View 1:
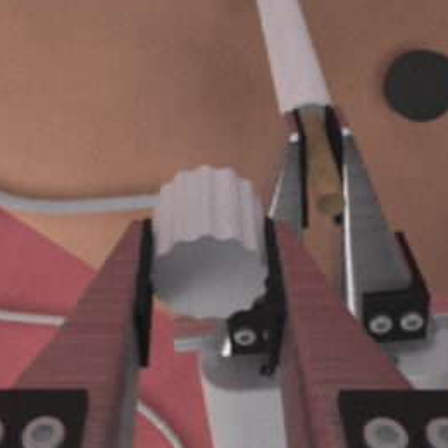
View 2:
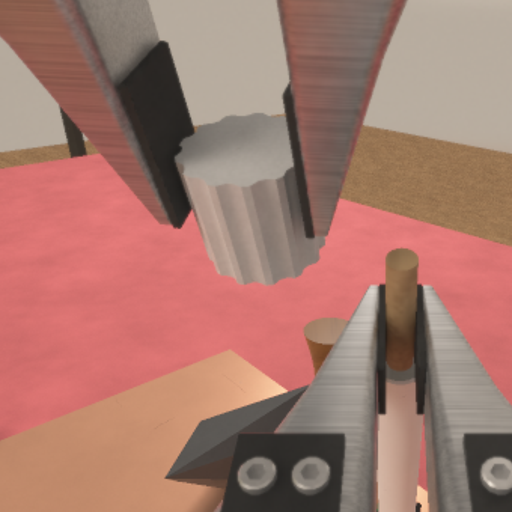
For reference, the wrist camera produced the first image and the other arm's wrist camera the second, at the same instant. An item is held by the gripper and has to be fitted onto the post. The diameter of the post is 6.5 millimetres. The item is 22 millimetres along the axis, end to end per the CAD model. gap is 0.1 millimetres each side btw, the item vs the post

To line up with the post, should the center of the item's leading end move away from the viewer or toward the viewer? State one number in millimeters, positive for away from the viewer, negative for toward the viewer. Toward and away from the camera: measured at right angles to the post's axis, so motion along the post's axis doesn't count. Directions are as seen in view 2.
-6.7
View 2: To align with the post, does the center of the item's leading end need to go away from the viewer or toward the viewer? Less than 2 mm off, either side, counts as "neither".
Toward
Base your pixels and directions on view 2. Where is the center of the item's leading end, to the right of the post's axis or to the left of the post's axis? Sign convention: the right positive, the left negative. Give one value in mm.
-26.1
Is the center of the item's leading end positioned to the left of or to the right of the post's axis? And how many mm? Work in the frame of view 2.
26.1 mm left
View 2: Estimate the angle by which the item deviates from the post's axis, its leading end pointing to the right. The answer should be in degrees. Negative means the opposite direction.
0.6
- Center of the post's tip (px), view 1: [331, 204]
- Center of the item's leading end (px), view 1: [207, 209]
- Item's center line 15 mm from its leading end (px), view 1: [208, 256]
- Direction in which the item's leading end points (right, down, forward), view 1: [0.01, -0.68, 0.74]
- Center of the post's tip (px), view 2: [402, 259]
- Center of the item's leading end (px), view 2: [267, 245]
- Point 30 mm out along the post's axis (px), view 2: [404, 115]
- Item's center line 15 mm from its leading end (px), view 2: [252, 181]
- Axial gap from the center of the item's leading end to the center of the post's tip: 0.8 mm
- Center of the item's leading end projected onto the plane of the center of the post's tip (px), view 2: [268, 248]
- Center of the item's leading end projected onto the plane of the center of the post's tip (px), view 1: [207, 206]
